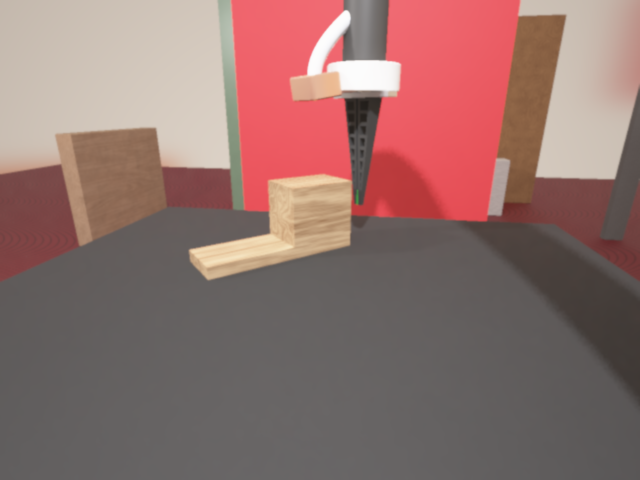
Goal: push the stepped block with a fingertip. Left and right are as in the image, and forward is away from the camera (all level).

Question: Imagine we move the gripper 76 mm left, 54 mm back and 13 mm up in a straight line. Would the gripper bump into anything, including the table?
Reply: Yes
